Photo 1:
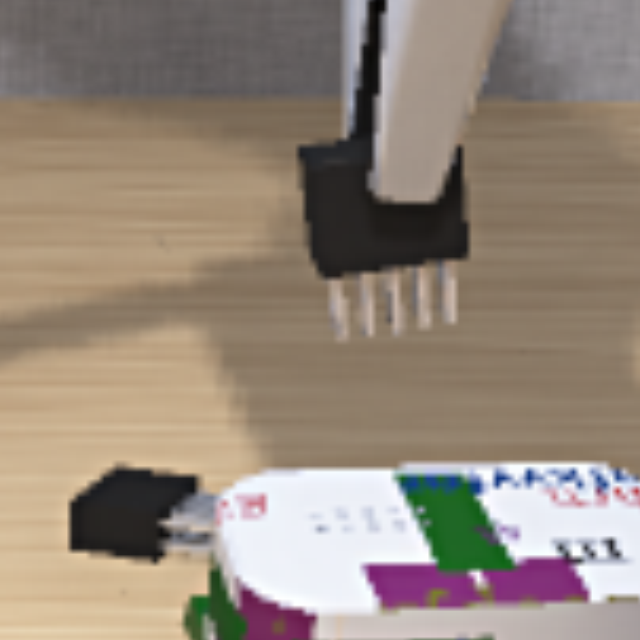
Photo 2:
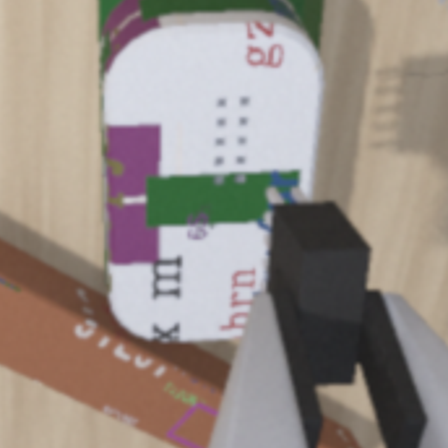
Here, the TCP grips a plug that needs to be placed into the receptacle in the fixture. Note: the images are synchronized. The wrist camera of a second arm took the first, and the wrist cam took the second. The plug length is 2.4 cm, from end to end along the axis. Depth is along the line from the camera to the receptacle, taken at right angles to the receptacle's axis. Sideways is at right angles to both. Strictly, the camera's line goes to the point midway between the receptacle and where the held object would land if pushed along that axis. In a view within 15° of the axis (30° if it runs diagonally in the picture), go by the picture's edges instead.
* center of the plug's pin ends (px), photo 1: [394, 325]
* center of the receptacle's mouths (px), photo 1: [371, 518]
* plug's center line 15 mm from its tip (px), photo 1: [384, 211]
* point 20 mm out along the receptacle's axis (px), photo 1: [385, 377]
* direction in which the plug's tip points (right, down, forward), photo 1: [0.18, 0.88, 0.43]
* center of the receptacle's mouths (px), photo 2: [231, 142]
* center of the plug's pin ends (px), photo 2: [279, 237]
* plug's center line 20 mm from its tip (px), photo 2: [322, 307]
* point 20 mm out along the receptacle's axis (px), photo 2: [252, 208]
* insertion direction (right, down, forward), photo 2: [-0.02, -0.56, 0.83]
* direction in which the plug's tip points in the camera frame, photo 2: [-0.08, -0.42, 0.90]
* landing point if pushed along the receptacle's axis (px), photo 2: [248, 148]
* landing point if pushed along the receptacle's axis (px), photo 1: [375, 507]

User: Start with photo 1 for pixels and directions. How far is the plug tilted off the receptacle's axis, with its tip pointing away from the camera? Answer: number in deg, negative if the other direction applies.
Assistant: -1

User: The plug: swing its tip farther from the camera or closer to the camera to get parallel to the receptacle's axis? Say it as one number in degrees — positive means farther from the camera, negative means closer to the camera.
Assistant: 1

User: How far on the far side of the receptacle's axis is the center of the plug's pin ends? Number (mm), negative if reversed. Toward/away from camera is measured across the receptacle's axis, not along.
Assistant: 3.1

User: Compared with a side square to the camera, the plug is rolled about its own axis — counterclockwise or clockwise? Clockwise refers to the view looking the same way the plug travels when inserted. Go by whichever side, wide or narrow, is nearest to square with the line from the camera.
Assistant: counterclockwise

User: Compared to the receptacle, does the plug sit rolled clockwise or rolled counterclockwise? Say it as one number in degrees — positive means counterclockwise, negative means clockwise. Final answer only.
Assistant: -2

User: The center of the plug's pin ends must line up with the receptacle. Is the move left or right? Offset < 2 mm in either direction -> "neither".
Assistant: neither
